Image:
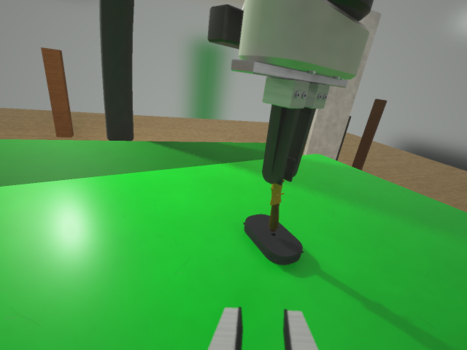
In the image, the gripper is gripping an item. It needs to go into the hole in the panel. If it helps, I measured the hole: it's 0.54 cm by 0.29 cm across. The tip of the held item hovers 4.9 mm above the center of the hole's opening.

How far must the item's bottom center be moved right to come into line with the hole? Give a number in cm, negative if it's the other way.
0.14
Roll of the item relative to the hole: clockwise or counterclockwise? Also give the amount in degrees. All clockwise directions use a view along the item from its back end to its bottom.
Hard to tell from this view: somewhere between 48 degrees clockwise and 26 degrees counterclockwise. A closer look or another angle would help.
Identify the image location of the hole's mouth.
(274, 234)
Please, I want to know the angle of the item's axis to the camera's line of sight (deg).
54 degrees
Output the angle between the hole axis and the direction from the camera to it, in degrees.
55 degrees
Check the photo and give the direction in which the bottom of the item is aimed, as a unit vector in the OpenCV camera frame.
[0.00, 0.92, 0.40]
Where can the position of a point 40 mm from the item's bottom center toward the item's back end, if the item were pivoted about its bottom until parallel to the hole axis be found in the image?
(282, 193)
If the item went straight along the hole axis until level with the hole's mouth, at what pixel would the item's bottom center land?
(272, 235)
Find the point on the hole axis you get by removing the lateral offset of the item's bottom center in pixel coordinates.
(275, 230)
